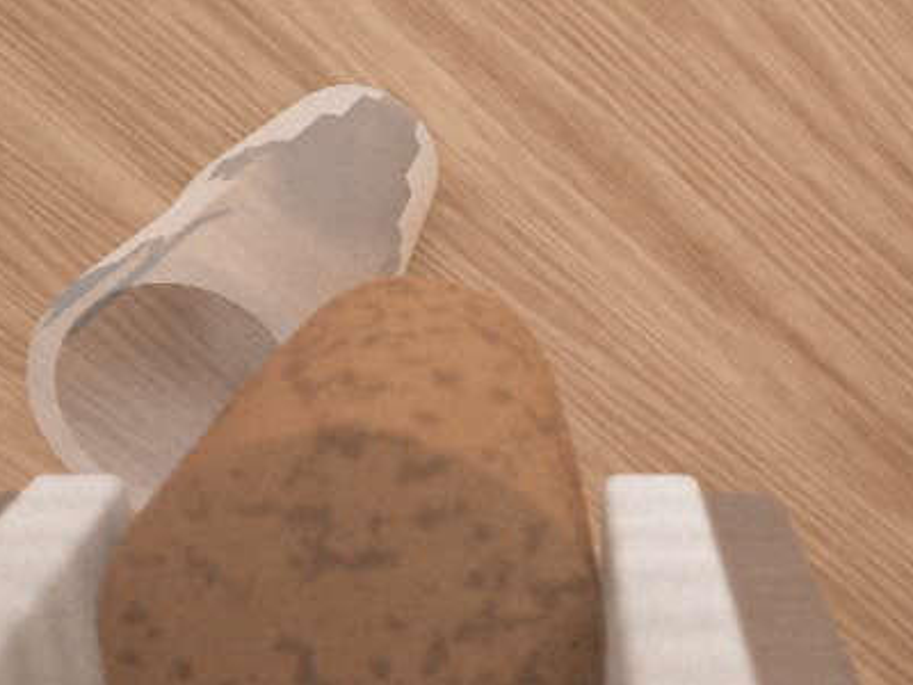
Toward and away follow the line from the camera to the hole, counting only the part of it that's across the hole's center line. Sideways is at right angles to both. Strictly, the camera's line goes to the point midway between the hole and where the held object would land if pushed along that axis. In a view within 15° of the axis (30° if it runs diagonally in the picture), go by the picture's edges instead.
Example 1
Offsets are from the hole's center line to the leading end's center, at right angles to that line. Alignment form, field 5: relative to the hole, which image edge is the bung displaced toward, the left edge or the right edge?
Right edge
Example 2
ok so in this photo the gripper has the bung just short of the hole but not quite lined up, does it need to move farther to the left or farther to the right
farther to the left
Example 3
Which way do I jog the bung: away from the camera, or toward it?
away
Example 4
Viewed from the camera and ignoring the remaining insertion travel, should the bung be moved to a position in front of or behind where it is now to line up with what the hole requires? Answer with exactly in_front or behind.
behind
